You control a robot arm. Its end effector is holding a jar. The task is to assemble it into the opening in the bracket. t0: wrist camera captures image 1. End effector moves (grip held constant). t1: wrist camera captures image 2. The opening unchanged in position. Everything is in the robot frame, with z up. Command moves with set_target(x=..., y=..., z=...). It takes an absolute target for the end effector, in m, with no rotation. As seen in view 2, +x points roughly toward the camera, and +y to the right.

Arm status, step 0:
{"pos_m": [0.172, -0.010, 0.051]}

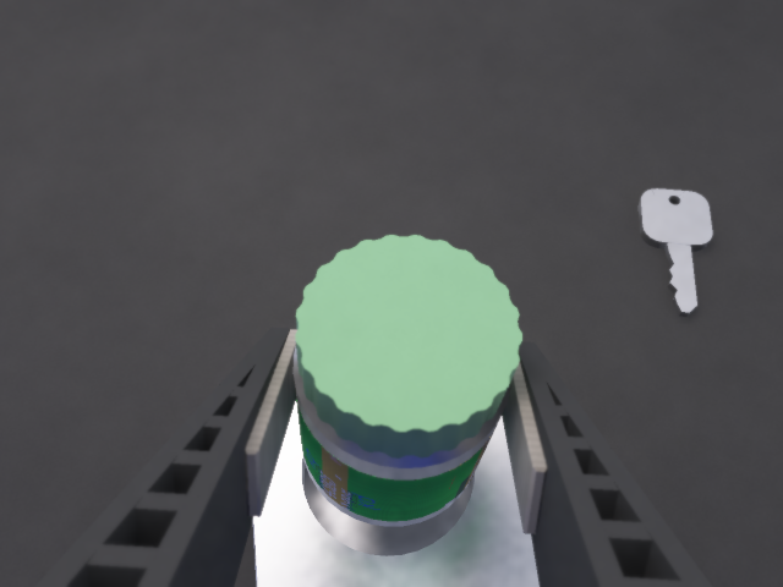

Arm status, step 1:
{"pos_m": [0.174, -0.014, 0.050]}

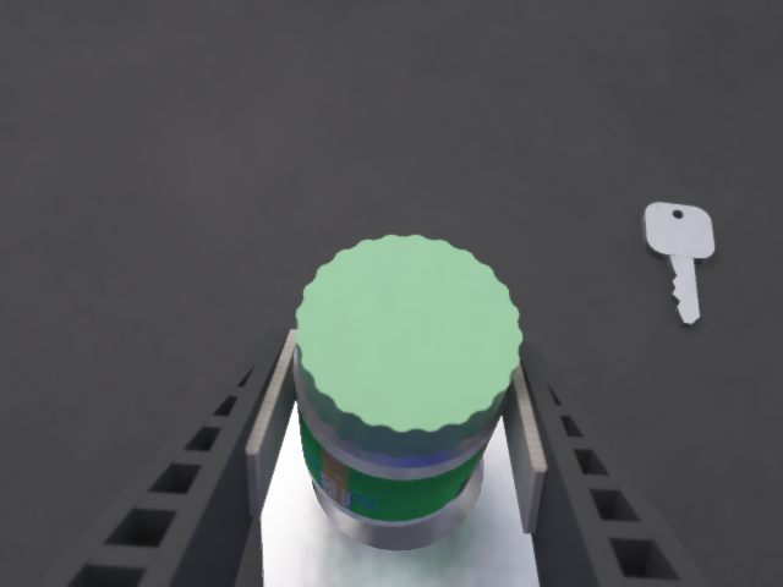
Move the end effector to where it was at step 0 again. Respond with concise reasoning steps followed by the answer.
Now at [0.174, -0.014, 0.050]
Move by [-0.002, 0.004, 0.001]
x: 0.174 - 0.002 = 0.172
y: -0.014 + 0.004 = -0.010
z: 0.050 + 0.001 = 0.051
=> set_target(x=0.172, y=-0.010, z=0.051)
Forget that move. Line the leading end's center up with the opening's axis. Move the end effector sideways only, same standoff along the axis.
set_target(x=0.175, y=-0.012, z=0.050)
